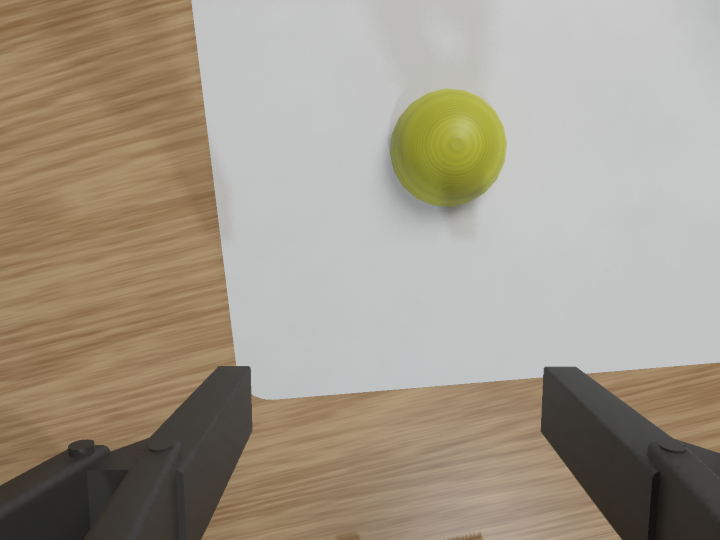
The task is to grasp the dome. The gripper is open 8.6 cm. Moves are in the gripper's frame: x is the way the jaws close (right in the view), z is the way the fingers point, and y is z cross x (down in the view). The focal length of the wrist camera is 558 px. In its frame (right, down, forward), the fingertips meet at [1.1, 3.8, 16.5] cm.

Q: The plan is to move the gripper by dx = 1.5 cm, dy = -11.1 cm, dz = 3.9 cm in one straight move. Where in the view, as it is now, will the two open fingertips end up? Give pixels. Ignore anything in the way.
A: [311, 43] and [565, 43]

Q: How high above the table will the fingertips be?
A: 3.0 cm

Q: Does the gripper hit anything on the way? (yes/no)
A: no

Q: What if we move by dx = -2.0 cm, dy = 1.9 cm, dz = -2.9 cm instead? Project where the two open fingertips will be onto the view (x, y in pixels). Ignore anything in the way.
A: [151, 512] and [494, 513]

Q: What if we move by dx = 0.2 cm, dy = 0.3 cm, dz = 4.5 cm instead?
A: [280, 363] and [508, 363]
